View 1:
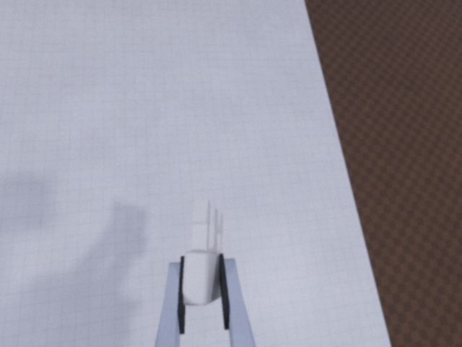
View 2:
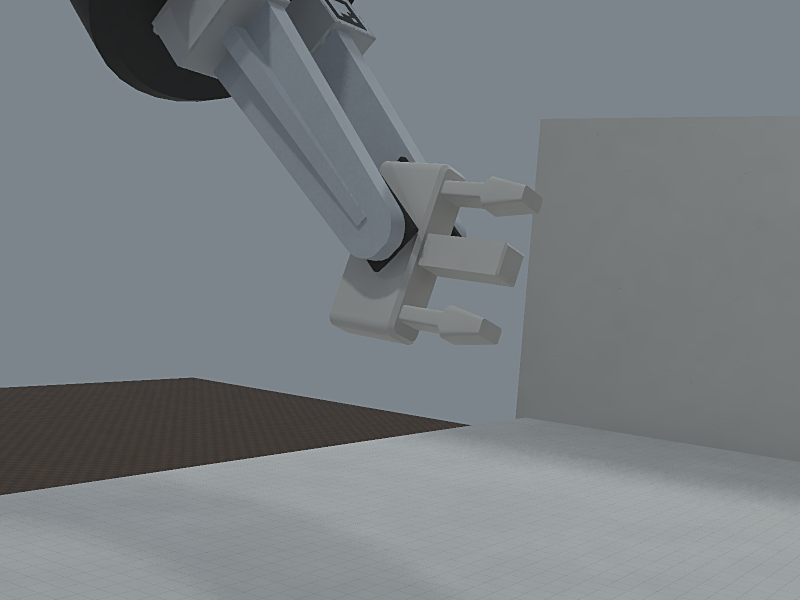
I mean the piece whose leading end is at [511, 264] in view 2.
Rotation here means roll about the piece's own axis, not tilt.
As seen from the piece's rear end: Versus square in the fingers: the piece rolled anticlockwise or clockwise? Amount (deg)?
anticlockwise, 15 degrees
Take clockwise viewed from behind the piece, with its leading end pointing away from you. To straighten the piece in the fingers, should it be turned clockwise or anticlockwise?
clockwise
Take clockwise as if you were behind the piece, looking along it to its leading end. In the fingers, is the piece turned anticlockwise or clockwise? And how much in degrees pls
anticlockwise, 15 degrees
